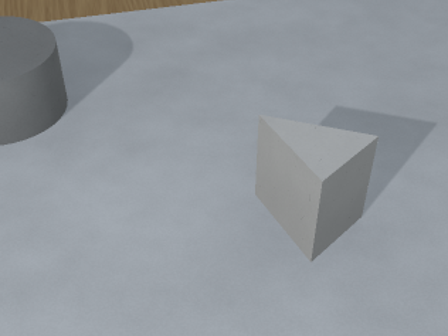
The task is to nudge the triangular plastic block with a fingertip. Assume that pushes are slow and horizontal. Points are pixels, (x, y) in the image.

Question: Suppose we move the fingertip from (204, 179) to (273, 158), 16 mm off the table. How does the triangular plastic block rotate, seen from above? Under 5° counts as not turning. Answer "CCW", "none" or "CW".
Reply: CW
